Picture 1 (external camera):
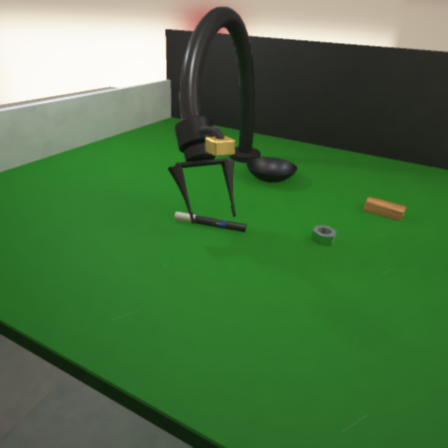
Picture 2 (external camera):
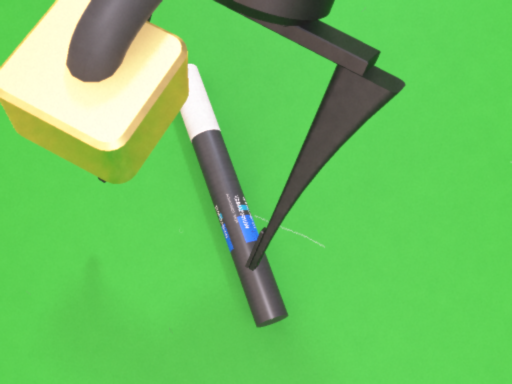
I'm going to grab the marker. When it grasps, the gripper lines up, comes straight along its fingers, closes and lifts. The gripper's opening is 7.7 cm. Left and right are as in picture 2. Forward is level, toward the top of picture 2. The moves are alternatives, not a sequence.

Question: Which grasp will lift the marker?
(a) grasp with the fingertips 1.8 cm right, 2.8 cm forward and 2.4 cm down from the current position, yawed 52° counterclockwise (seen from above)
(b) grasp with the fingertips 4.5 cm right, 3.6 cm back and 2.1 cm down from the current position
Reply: (a)

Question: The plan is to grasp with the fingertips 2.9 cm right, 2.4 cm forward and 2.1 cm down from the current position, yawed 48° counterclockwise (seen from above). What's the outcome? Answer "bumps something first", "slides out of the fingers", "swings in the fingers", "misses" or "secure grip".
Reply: secure grip

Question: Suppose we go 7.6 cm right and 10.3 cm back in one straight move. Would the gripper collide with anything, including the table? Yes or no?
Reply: No

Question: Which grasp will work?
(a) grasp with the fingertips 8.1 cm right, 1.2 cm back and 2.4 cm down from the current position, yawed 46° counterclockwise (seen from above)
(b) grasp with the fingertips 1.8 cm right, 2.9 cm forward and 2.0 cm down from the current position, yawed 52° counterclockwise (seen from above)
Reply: (b)

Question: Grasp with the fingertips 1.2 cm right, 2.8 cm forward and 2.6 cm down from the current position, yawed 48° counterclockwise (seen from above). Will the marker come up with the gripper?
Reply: Yes.

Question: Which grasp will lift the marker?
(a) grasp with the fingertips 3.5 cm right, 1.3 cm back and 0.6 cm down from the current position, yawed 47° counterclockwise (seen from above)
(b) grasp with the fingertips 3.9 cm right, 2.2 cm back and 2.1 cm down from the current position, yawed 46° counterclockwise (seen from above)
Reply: (b)

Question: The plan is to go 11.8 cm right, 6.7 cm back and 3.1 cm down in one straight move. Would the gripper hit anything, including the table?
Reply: Yes.

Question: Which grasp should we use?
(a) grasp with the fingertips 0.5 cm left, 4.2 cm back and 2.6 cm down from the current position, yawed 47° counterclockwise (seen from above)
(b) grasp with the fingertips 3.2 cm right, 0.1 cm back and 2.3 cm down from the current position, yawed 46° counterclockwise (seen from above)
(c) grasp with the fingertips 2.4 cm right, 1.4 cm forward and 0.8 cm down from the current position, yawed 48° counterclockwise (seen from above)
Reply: (b)

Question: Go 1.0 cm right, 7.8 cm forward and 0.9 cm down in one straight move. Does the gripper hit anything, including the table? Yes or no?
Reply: No

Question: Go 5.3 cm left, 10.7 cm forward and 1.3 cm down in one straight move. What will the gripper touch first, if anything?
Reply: Nothing
